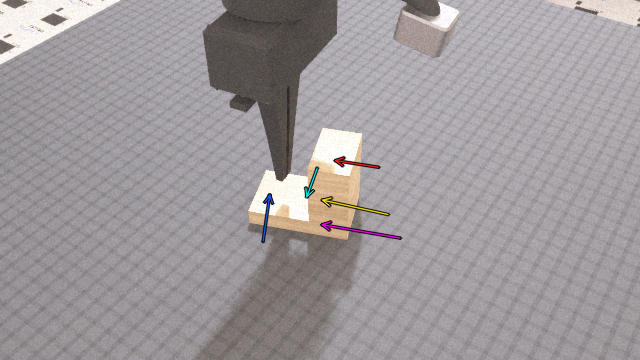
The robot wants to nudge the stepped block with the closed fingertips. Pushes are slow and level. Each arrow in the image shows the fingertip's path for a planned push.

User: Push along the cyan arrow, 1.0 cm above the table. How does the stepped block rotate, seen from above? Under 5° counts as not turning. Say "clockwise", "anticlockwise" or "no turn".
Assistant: anticlockwise
